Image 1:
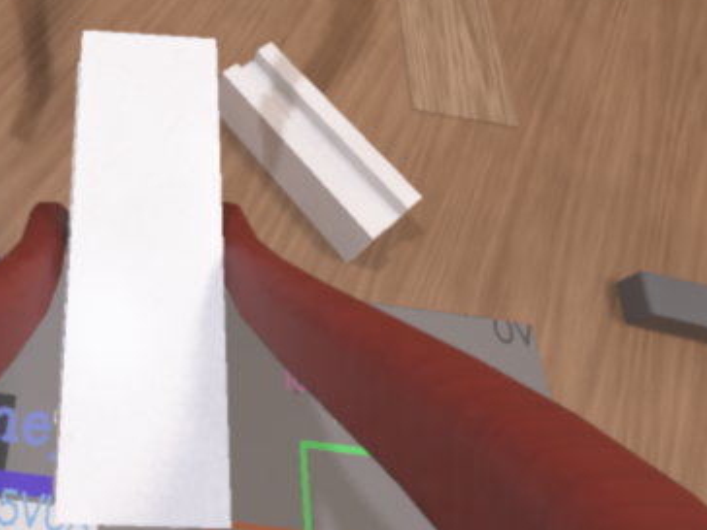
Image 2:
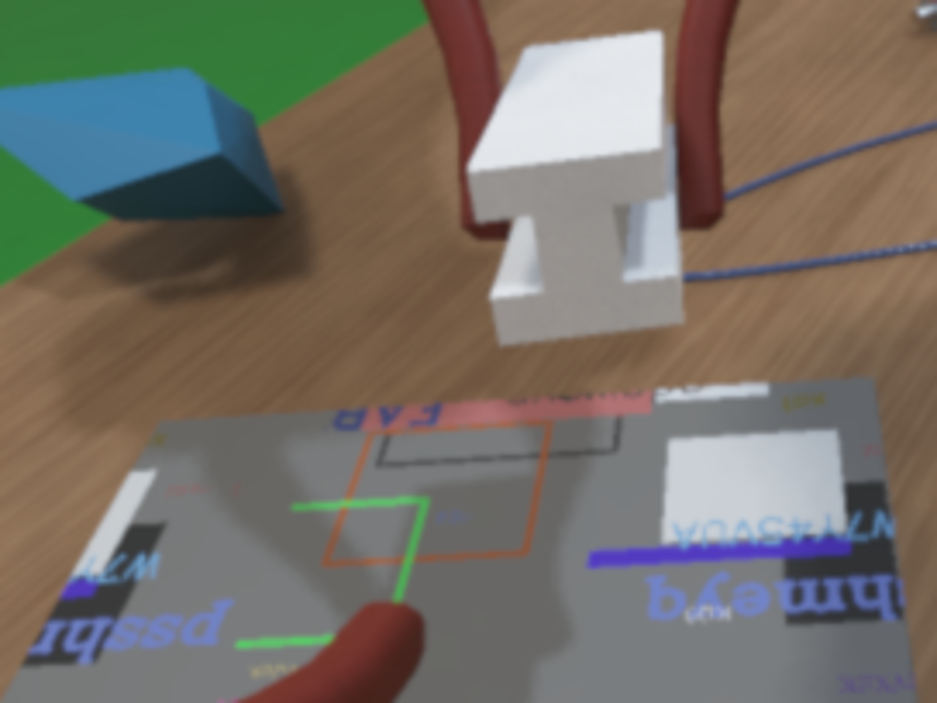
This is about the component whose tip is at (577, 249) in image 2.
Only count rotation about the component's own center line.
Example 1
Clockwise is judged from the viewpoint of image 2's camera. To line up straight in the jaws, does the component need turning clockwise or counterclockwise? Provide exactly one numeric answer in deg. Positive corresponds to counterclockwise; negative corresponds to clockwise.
-5

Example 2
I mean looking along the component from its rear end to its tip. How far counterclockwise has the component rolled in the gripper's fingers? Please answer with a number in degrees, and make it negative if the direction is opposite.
-5

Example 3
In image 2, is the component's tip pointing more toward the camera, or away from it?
toward

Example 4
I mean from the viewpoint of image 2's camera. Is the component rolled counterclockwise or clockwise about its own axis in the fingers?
counterclockwise
